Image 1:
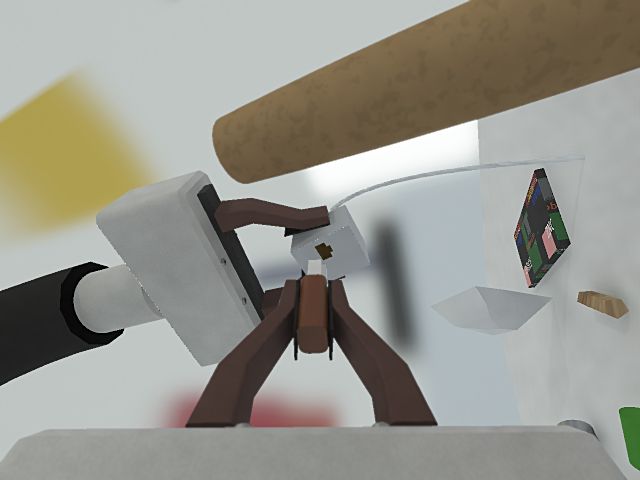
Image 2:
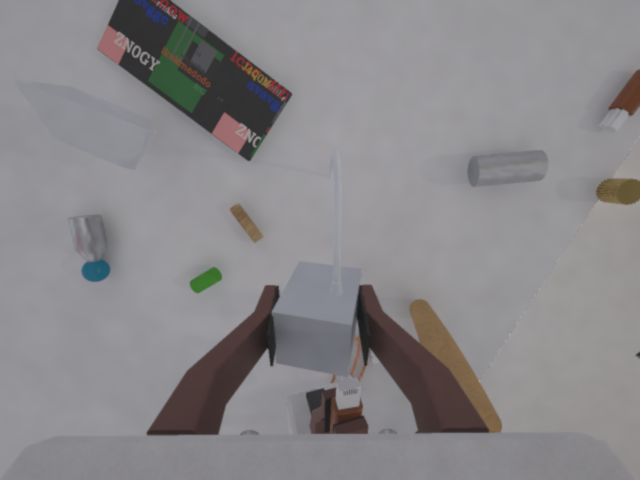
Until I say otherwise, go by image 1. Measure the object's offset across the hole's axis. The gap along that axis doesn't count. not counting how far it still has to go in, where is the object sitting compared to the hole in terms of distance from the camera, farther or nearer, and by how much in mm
nearer, 7.7 mm
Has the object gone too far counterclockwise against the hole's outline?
No
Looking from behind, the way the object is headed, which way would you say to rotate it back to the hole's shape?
Counterclockwise.
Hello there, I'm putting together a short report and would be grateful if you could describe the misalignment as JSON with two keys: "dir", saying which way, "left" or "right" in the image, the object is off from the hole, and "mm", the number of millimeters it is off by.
{"dir": "left", "mm": 4.6}
